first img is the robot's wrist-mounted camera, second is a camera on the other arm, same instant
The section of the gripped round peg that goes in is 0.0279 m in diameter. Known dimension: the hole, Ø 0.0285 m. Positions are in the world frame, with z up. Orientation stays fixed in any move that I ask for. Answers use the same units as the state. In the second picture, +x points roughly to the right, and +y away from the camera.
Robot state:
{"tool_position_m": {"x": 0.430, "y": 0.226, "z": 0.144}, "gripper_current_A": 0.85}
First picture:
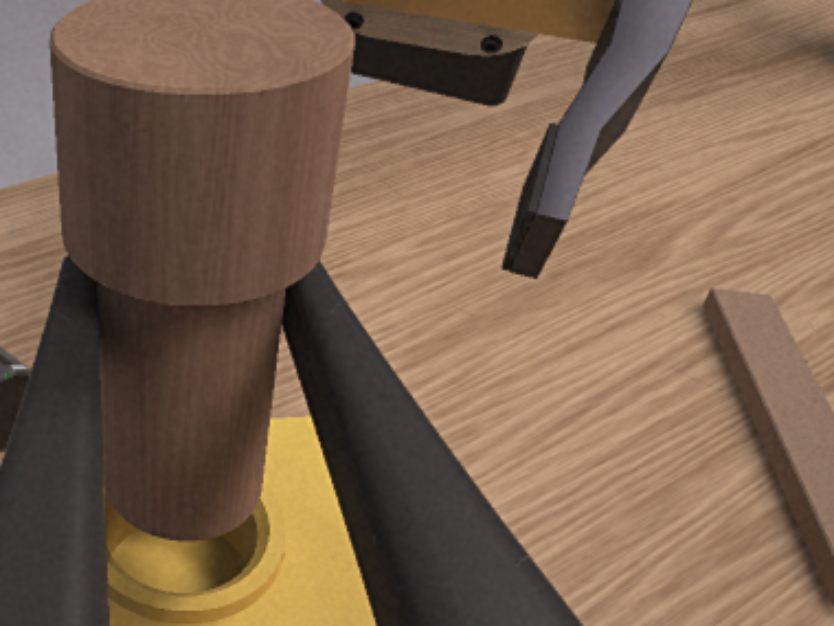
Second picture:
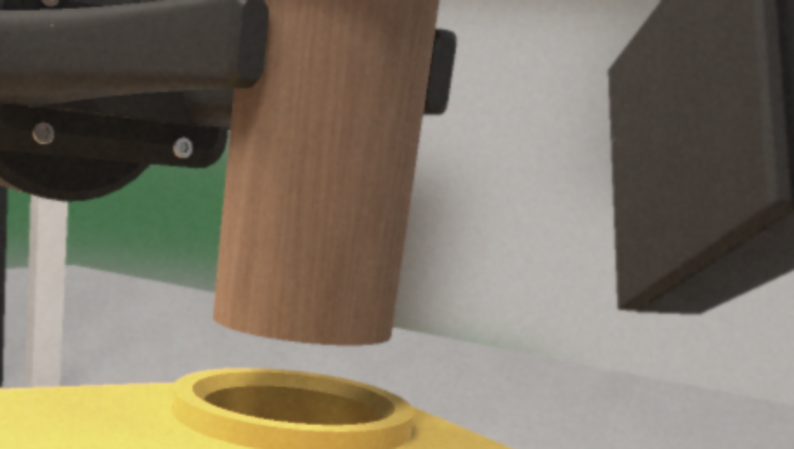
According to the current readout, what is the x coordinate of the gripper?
0.430

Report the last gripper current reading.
0.85 A
